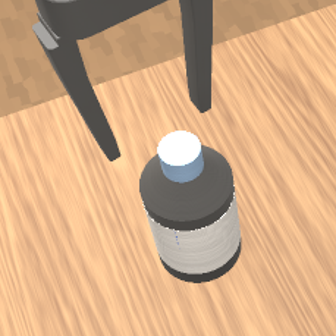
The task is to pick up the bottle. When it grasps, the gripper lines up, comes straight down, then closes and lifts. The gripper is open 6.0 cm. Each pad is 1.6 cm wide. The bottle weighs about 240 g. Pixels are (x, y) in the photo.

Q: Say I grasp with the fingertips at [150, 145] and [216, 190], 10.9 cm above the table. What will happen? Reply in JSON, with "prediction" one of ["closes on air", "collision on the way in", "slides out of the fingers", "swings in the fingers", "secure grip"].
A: {"prediction": "secure grip"}
